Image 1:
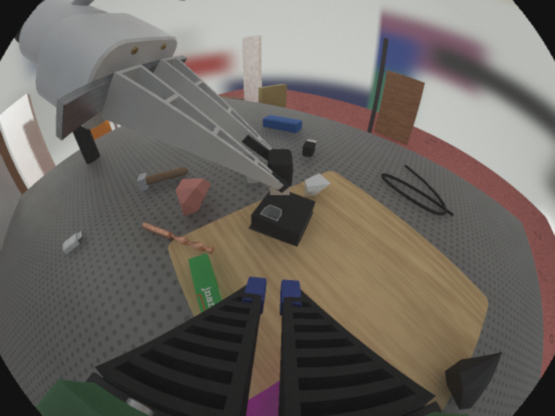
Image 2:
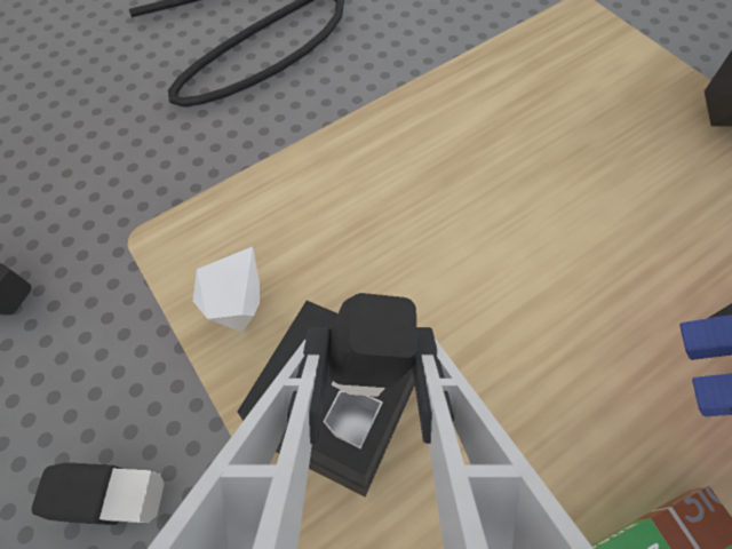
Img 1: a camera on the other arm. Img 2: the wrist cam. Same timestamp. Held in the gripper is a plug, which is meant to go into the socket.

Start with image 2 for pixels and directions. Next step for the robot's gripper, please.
Swing the plug's tail end 12° left and 7° away from the camera, pivoting on its tip. Turn it 25° clockwise, as seen from its tail end. Move the plug 2 mm left and 4 mm toward the camera. Then push it straight in.
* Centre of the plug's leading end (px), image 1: (279, 188)
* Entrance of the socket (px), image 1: (272, 212)
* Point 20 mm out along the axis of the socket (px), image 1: (274, 196)
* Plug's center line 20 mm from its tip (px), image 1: (280, 172)
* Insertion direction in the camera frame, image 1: [-0.10, 0.69, 0.72]
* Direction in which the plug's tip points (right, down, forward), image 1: [0.00, 0.53, 0.85]
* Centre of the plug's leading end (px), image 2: (355, 368)
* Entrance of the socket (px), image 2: (351, 415)
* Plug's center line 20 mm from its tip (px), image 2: (369, 346)
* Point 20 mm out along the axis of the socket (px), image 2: (349, 394)
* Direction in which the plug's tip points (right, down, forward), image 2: [-0.21, 0.44, 0.87]
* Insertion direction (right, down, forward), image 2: [0.00, 0.54, 0.84]
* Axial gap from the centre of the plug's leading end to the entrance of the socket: 31 mm
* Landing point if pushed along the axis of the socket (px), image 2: (357, 404)
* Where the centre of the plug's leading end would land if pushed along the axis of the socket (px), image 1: (276, 213)
